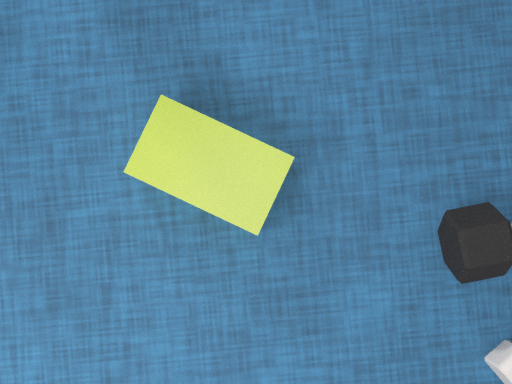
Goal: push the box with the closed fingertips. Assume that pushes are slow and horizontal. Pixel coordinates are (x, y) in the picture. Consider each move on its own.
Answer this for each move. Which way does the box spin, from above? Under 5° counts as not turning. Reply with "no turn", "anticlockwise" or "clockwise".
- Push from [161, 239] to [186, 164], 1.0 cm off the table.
clockwise
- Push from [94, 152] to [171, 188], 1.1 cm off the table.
anticlockwise
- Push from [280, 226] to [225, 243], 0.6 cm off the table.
clockwise
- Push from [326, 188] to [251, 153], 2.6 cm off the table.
anticlockwise
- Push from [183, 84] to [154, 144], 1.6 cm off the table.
anticlockwise
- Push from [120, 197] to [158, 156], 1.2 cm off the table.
clockwise
